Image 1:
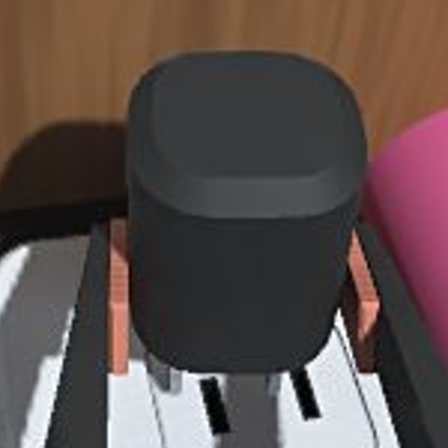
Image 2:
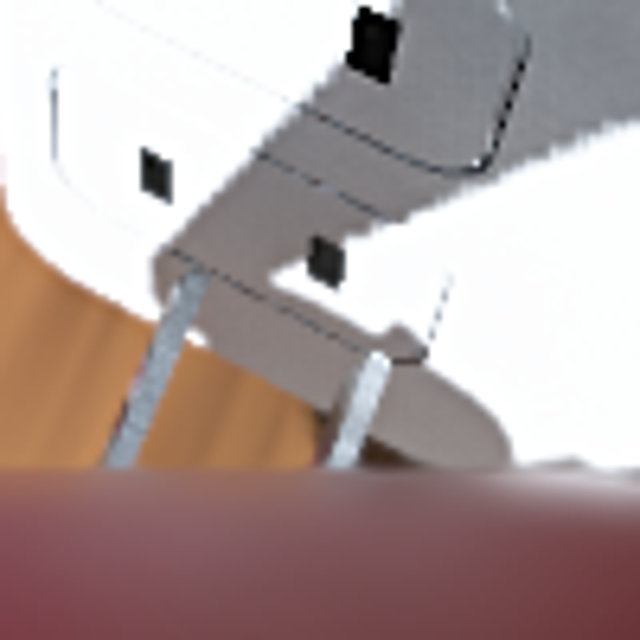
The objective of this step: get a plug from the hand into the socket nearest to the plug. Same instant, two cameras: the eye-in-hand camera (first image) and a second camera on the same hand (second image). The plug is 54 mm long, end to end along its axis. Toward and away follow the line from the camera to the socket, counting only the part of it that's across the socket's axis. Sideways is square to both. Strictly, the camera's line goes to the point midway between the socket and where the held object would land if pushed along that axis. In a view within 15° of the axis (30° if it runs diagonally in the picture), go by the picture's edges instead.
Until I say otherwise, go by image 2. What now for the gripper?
Swing the plug's rear end 7.2° to the left, pivoting on its tip. Roll it 11.8° anticlockwise, as seen from its rear end. Shift the plug 6 mm to the left and 1 mm toward the viewer. Then slide it straight in.
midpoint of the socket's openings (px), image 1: (259, 398)
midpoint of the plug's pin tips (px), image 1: (222, 373)
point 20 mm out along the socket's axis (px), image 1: (291, 324)
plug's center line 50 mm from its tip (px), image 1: (244, 139)
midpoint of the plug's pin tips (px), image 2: (280, 323)
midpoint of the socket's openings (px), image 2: (240, 220)
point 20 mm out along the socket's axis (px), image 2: (87, 481)
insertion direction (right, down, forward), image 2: [0.49, -0.76, 0.43]
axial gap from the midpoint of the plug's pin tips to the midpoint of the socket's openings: 4 mm
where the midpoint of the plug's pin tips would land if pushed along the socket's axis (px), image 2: (310, 270)
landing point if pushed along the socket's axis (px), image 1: (217, 387)
